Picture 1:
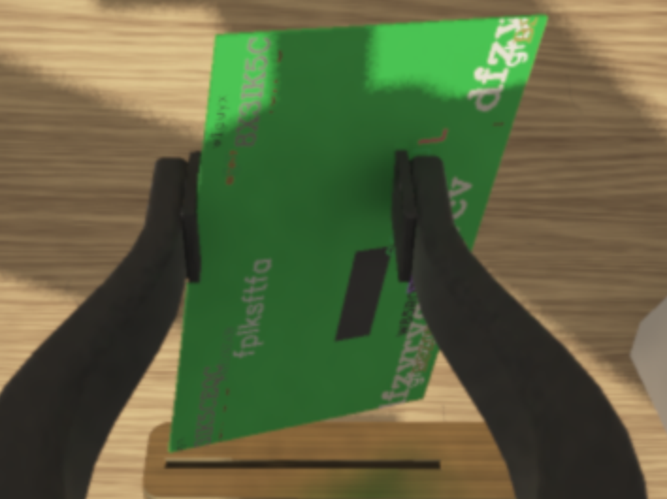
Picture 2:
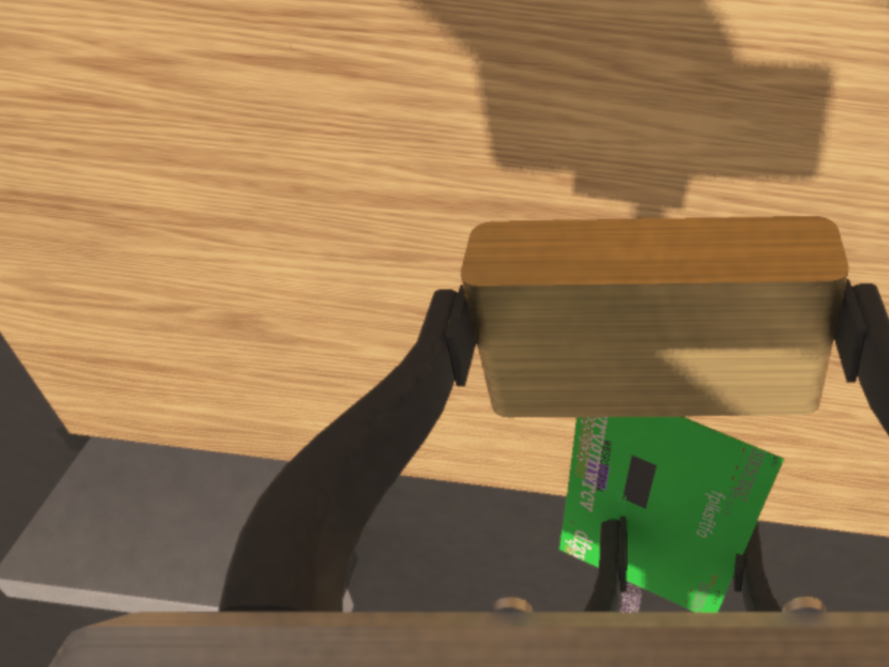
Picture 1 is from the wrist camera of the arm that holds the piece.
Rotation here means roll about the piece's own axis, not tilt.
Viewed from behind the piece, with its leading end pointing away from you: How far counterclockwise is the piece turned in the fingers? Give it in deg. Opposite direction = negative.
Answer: 23

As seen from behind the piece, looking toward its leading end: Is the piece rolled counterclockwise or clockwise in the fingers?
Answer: Counterclockwise

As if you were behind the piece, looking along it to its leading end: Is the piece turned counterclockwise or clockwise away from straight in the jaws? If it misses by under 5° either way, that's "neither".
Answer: Counterclockwise
